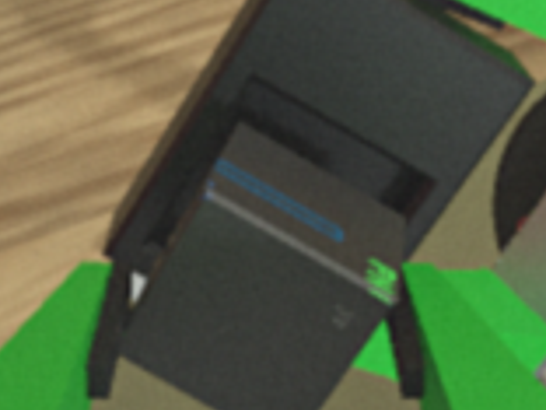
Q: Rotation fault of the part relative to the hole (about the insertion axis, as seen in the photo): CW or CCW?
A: CCW

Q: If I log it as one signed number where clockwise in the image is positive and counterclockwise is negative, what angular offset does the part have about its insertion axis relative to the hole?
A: -2.2°

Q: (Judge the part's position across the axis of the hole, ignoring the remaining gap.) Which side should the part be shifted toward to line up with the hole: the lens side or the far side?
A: the far side

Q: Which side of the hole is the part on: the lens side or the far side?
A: the lens side

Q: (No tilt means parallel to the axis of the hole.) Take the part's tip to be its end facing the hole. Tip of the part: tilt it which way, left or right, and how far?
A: 9.3° to the left

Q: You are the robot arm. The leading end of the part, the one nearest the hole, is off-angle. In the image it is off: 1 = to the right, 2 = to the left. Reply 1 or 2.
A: 1

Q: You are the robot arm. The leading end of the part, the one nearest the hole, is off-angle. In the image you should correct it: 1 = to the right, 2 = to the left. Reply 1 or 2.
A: 2

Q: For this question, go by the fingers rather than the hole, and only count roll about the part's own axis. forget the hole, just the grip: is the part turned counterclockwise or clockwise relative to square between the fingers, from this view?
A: clockwise

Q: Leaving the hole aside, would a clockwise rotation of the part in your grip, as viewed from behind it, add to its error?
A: Yes

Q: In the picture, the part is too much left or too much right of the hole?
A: Too much left
